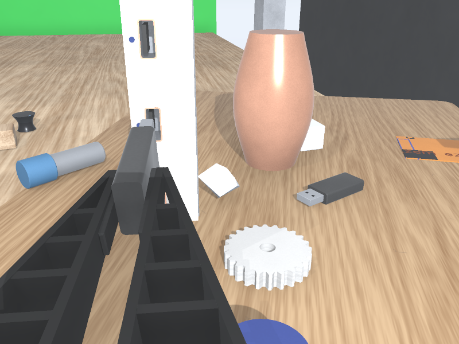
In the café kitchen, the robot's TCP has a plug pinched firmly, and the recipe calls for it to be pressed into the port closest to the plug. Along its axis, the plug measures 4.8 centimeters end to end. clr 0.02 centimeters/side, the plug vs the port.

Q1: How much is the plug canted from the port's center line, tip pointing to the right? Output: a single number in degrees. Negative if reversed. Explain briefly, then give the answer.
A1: Tip at (149, 133)
30 mm back along its center line: (139, 175)
If it were straight, that would be at (142, 165)
The difference has a component of 1.7 px to the left
At about 3.34 px/mm, that's 1.7 / 3.34 = 0.5 mm
Its tail end leans asin(0.5 / 30) = 1° that way, so its tip points to the right
Answer: 1
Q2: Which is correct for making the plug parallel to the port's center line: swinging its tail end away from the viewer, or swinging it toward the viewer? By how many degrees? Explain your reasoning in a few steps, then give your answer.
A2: If it were straight, the plug would be seen about 19° from end-on
It's seen about 26° from end-on
Its tail end leans 26 - 19 = 7° away from the viewer, so its tip points toward the viewer
Answer: 7° toward
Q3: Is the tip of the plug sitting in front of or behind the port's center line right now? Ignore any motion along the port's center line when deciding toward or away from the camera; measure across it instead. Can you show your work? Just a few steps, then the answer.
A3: Tip at (149, 133), port at (153, 124)
Gap along the axis ≈ 4.8 mm
Pushed straight in, it lands at (150, 129)
Its miss has a component of 5.4 px away from the viewer
Scale that way ≈ 2.51 px/mm
Offset = 5.4 / 2.51 = 2.2 mm
Answer: Behind
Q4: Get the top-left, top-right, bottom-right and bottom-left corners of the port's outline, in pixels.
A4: (145, 108), (159, 108), (161, 140), (148, 140)
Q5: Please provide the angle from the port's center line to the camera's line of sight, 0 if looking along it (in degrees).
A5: 18
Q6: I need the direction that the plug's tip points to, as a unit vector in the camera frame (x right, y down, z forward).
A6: [-0.06, -0.51, 0.86]
